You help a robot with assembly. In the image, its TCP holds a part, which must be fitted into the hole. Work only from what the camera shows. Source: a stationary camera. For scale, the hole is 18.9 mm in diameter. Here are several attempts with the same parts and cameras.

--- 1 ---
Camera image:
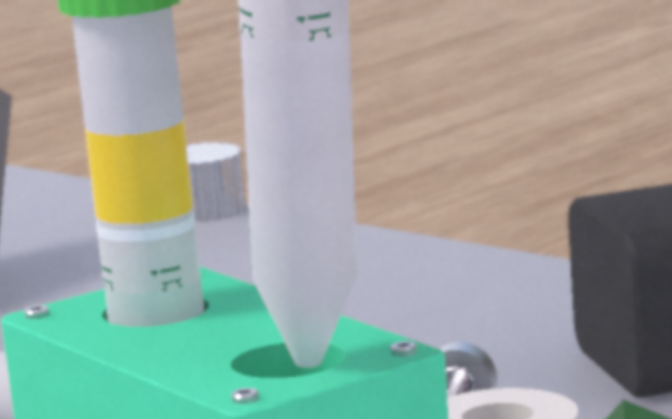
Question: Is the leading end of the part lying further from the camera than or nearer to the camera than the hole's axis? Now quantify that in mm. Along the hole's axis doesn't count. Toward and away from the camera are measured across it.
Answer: Nearer, 3.5 mm
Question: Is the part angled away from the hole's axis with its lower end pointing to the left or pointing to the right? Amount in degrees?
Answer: Left, 3 deg
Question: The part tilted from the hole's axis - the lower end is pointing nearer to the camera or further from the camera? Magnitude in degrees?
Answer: Further, 4 deg
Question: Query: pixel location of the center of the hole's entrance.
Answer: (287, 359)

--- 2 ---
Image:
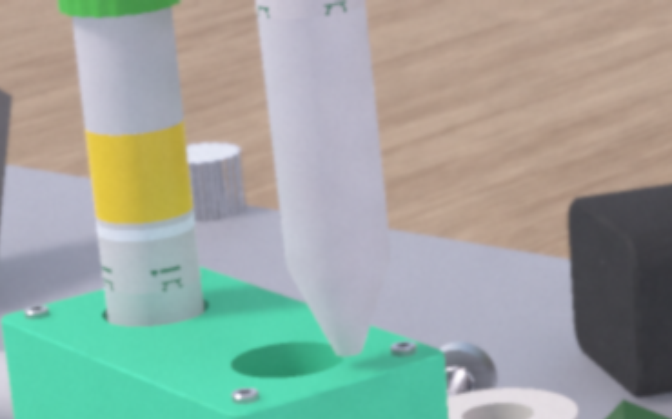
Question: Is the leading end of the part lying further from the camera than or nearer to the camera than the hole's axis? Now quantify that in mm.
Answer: Nearer, 6.6 mm
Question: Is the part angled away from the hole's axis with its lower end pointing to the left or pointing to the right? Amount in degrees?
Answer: Right, 1 deg
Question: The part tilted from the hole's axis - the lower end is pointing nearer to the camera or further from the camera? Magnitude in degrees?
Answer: Nearer, 2 deg
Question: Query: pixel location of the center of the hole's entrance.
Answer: (287, 359)

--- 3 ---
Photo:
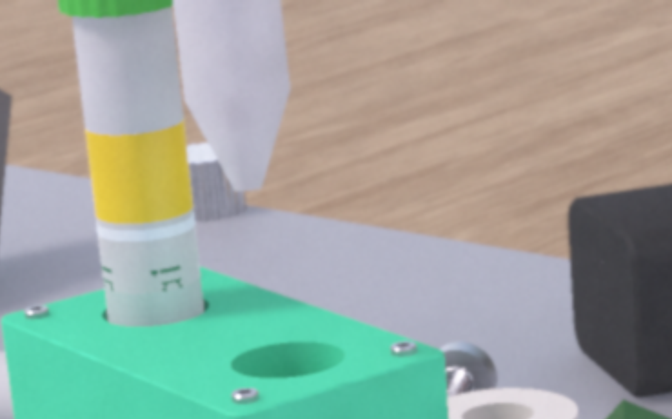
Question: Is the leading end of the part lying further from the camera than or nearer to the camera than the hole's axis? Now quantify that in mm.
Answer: Nearer, 2.5 mm
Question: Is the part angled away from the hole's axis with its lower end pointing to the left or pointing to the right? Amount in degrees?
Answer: Right, 1 deg
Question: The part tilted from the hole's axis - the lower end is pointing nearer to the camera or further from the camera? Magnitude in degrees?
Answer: Nearer, 12 deg
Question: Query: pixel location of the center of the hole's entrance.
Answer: (287, 359)

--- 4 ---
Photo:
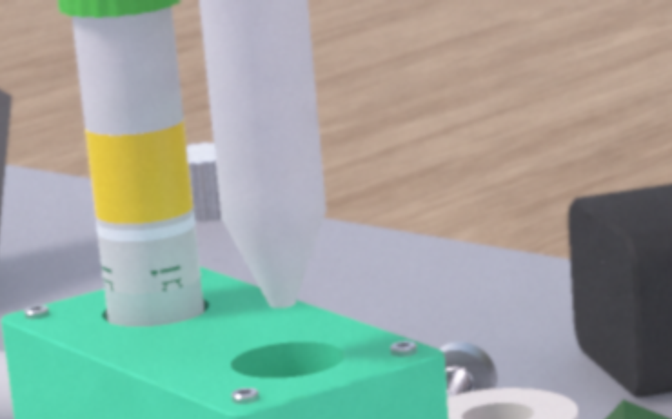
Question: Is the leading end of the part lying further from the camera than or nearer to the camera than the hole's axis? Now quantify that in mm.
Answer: 0.0 mm
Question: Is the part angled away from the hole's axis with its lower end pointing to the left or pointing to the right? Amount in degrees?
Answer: 0 deg
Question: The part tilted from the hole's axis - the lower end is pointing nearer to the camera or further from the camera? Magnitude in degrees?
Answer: 0 deg
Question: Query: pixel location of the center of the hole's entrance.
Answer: (287, 359)

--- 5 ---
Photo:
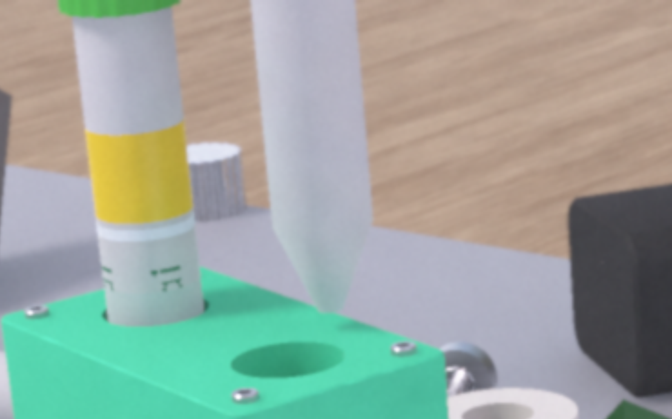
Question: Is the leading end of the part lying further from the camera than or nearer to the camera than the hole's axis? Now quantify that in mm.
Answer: Further, 14.8 mm
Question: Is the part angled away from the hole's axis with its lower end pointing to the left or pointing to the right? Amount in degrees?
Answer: 0 deg
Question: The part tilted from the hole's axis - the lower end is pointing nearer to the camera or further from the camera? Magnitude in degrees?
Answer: 0 deg
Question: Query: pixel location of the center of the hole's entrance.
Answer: (287, 359)

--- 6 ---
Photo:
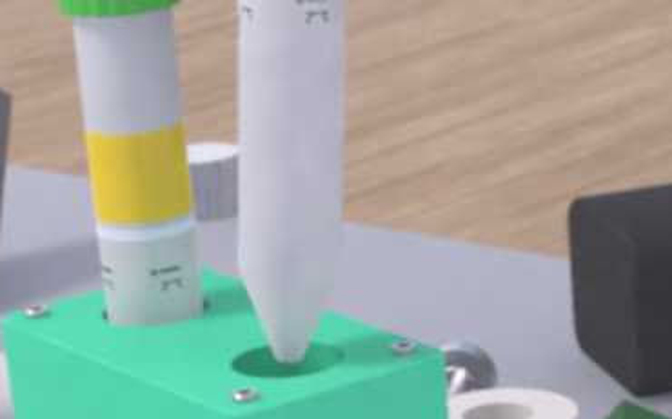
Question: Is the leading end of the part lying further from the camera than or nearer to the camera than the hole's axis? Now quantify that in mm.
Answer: Nearer, 1.0 mm
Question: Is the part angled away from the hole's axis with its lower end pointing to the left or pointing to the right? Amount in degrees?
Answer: Left, 6 deg
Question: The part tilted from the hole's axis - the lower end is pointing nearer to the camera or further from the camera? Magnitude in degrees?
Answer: Nearer, 4 deg
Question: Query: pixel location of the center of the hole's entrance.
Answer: (287, 359)

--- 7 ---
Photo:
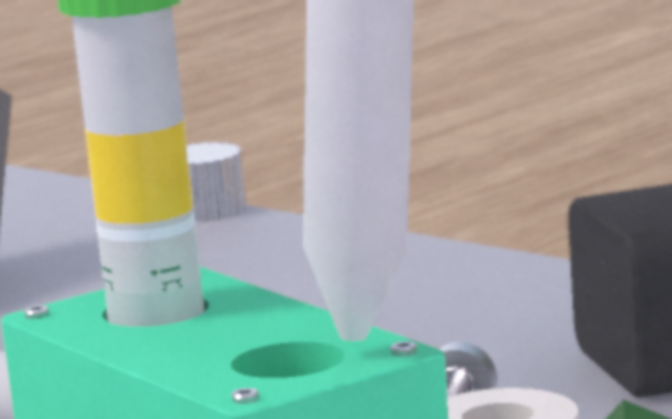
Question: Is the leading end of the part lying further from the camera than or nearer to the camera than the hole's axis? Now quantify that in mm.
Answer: Nearer, 1.6 mm
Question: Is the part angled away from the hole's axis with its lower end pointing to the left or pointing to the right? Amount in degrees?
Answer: Left, 6 deg
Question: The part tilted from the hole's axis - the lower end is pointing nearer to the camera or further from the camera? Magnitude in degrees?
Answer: Nearer, 4 deg
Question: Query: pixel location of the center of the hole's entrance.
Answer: (287, 359)

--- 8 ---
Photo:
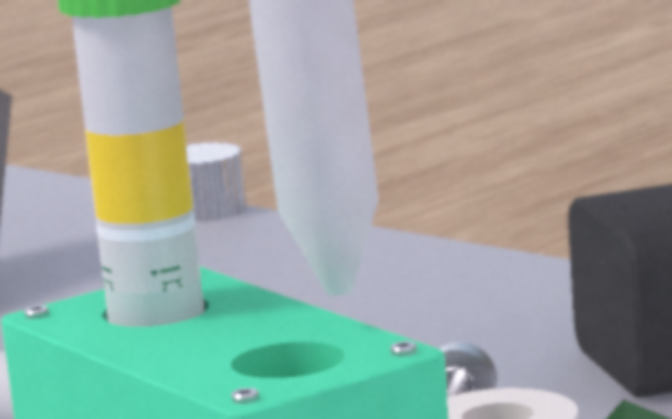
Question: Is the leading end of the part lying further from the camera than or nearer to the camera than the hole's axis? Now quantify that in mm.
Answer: Further, 14.3 mm
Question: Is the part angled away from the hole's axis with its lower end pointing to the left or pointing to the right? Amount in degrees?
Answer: Right, 2 deg
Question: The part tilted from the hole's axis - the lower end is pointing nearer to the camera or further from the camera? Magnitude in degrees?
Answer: Nearer, 3 deg
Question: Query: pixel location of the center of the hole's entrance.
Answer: (287, 359)
